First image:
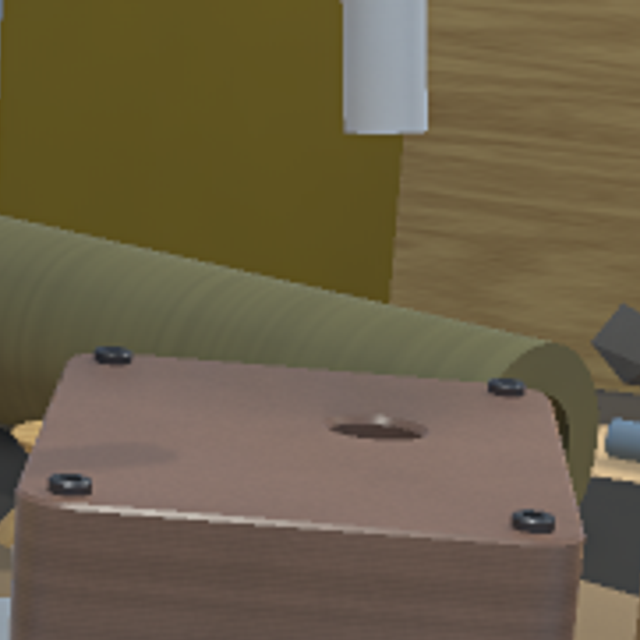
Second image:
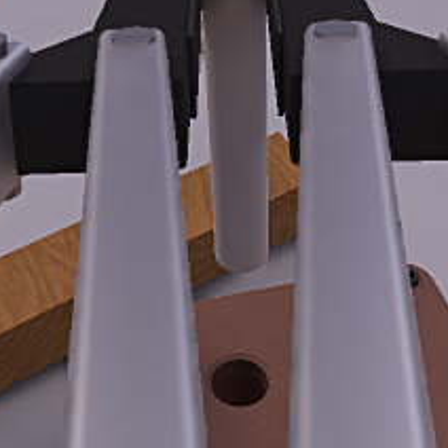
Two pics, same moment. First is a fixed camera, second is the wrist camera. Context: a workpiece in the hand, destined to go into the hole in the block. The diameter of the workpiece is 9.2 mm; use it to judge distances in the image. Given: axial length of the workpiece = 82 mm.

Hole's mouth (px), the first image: [375, 427]
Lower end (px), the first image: [385, 131]
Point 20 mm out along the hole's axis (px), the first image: [390, 251]
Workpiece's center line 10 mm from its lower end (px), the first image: [384, 38]
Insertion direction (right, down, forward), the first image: [-0.08, 0.94, 0.34]
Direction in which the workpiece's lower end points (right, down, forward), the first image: [0.01, 0.96, 0.26]
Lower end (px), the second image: [241, 251]
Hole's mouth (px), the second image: [239, 379]
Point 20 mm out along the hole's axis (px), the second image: [243, 299]
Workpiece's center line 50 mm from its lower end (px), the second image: [234, 18]
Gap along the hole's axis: 33.0 mm
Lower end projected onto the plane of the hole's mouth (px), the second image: [236, 387]
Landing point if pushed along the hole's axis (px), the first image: [361, 424]

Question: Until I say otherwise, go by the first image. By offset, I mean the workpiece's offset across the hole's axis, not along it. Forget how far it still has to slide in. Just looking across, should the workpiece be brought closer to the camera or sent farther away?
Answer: closer

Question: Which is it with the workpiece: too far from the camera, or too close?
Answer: Too far from the camera, 1.1 mm.

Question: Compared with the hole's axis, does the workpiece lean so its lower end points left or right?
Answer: Right

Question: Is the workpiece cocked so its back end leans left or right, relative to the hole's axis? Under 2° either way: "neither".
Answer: Left

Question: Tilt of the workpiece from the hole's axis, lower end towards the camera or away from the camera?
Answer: Towards

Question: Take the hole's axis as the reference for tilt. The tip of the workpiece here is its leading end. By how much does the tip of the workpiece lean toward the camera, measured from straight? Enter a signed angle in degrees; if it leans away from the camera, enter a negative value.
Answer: 5°

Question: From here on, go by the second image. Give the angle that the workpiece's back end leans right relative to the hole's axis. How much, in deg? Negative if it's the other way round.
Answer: -3

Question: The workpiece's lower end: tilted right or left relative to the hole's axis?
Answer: Right
